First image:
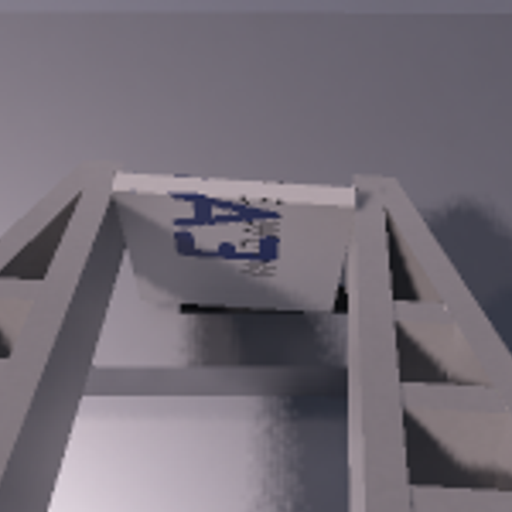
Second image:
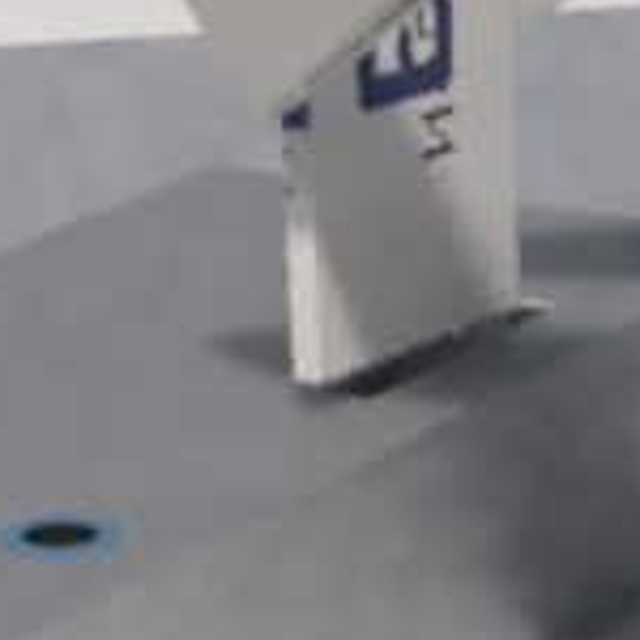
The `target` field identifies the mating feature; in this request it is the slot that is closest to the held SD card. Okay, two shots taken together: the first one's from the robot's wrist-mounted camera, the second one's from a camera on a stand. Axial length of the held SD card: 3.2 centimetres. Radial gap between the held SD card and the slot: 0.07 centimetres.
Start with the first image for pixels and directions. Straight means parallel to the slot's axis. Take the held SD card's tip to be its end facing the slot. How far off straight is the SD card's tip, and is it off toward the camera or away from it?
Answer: 4°, toward the camera

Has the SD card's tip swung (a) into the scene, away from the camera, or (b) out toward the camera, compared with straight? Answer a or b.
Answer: b

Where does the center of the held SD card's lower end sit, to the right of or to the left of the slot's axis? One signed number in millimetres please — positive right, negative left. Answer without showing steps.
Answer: -5.6

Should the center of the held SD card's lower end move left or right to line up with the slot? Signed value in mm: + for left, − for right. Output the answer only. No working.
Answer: -5.6

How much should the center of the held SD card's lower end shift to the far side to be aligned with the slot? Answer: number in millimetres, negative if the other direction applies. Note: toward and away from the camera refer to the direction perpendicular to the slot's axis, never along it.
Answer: +0.2

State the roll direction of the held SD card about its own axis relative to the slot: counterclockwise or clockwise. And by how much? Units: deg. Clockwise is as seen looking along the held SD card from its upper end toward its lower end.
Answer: Clockwise, 3°

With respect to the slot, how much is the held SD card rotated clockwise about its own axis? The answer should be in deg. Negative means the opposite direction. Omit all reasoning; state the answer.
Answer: +3

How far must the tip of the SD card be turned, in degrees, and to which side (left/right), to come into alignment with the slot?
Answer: 2 degrees, right

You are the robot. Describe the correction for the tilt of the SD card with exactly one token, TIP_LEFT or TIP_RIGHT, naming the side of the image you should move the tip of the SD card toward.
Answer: TIP_RIGHT
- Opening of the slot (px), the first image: (280, 298)
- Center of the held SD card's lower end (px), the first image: (236, 299)
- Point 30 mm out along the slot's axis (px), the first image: (281, 216)
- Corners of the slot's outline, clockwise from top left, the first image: (181, 285), (380, 286), (380, 312), (180, 311)
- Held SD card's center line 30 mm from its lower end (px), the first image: (235, 197)
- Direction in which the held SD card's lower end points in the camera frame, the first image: [-0.03, 0.39, 0.92]
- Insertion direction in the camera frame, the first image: [0.00, 0.33, 0.94]
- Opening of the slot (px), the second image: (442, 346)
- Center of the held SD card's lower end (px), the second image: (409, 344)
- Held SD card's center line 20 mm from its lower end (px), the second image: (398, 34)
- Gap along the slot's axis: 1.6 mm
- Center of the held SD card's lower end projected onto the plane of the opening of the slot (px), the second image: (409, 368)
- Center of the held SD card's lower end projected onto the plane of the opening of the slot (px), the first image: (237, 303)
